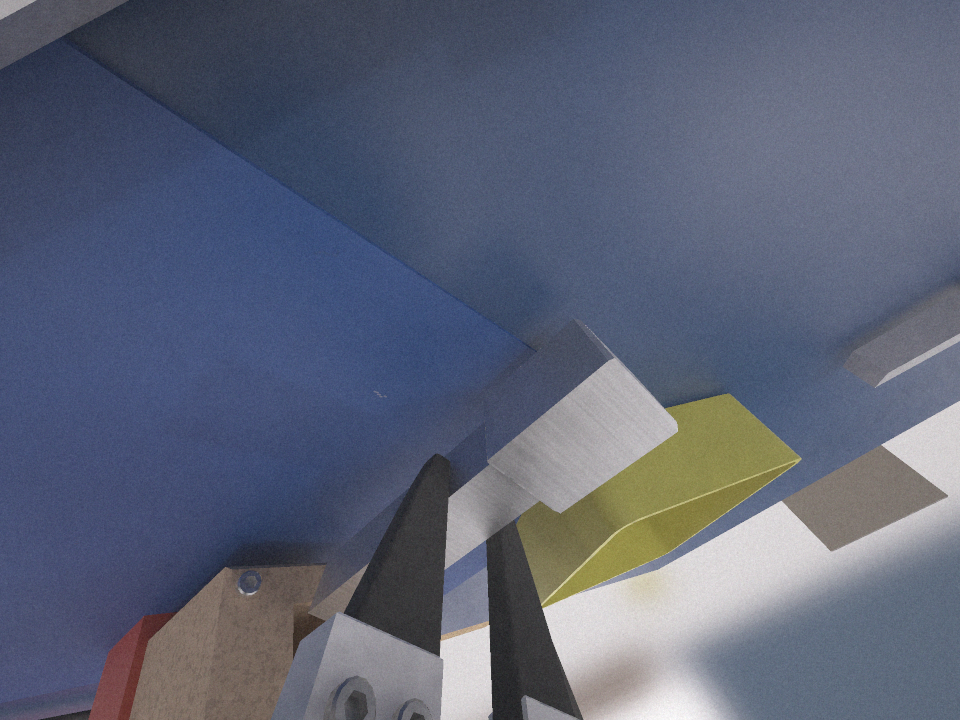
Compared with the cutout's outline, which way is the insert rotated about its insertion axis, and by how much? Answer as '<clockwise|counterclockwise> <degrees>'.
clockwise 27
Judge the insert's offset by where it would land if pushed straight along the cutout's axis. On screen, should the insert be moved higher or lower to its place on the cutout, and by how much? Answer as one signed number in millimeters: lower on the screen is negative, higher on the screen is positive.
-5 mm
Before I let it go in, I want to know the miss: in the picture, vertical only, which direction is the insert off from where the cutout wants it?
Up
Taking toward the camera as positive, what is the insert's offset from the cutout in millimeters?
-2 mm
